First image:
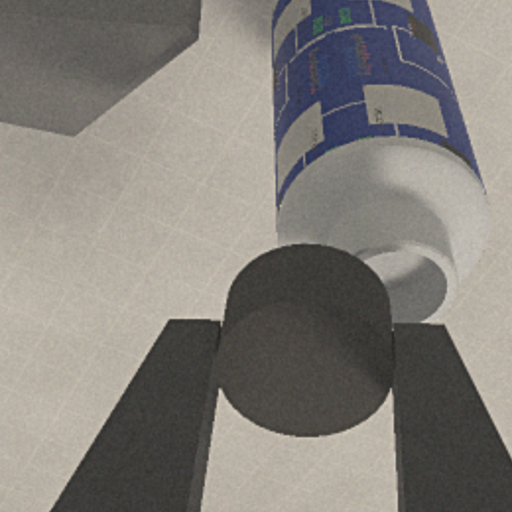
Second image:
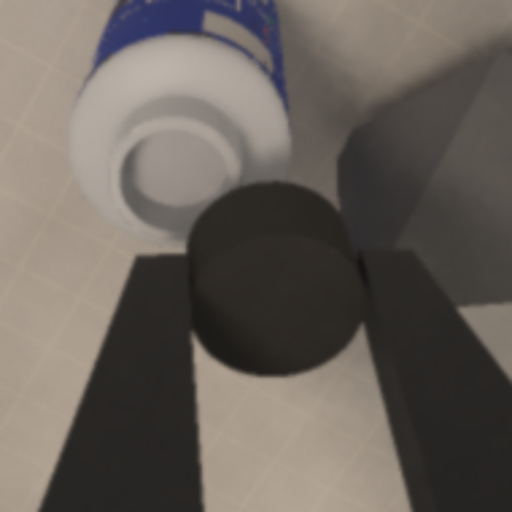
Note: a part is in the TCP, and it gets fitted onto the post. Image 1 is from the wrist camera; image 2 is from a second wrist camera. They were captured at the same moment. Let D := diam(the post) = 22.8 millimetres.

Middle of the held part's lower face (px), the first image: (308, 311)
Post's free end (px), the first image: (394, 291)
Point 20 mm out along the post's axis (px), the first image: (407, 374)
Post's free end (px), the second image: (174, 181)
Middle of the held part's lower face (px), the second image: (267, 251)
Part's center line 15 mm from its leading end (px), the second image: (277, 306)
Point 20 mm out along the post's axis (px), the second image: (167, 231)
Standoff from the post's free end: 1.18 cm
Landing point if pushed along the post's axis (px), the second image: (266, 221)
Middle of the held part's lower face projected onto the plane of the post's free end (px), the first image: (305, 264)

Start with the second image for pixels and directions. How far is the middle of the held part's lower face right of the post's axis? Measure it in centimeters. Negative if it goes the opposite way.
+1.58

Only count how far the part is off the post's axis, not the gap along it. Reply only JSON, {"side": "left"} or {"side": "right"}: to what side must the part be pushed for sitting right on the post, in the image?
{"side": "left"}

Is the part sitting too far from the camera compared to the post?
Yes

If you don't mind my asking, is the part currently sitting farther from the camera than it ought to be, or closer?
farther

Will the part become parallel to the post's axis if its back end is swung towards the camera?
Yes

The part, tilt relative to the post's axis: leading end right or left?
Left

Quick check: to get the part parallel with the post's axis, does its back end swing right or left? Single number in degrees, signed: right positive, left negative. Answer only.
-4.6

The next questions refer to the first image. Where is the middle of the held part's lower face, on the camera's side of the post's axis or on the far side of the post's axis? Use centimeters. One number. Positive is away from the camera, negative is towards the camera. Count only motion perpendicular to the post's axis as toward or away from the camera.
-0.88

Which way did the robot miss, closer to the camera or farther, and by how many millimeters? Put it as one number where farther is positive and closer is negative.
-8.8 mm
